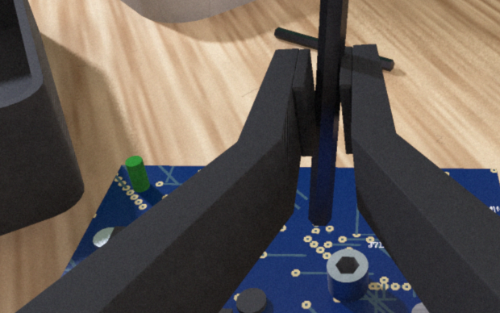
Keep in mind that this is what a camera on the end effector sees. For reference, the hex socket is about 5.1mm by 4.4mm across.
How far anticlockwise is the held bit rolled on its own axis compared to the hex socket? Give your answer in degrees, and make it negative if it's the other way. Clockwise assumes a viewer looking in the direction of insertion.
7
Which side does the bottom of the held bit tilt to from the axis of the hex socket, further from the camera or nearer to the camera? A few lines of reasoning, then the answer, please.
Bottom at (319, 220)
30 mm back along its center line: (328, 88)
If it were straight, that would be at (310, 97)
The difference has a component of 10.4 px further from the camera
At about 3.27 px/mm, that's 10.4 / 3.27 = 3.2 mm
Its back end leans asin(3.2 / 30) = 6° that way, so its bottom points nearer to the camera
Answer: nearer
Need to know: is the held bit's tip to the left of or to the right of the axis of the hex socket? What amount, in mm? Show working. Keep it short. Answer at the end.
Bottom at (319, 220), hex socket at (347, 265)
Gap along the axis ≈ 12.0 mm
Pushed straight in, it lands at (322, 259)
Its miss has a component of 24.2 px to the left
Scale that way ≈ 4.76 px/mm
Offset = 24.2 / 4.76 = 5.1 mm
Answer: 5.1 mm left
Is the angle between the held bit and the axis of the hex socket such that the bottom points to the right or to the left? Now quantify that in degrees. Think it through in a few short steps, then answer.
Bottom at (319, 220)
30 mm back along its center line: (328, 88)
If it were straight, that would be at (310, 97)
The difference has a component of 18.7 px to the right
At about 5.76 px/mm, that's 18.7 / 5.76 = 3.2 mm
Its back end leans asin(3.2 / 30) = 6° that way, so its bottom points to the left
Answer: 6° left
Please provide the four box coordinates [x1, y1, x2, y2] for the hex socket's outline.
[335, 256, 358, 273]
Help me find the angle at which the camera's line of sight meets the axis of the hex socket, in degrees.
39
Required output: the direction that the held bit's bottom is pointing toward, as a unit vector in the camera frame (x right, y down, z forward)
[-0.09, 0.88, 0.47]
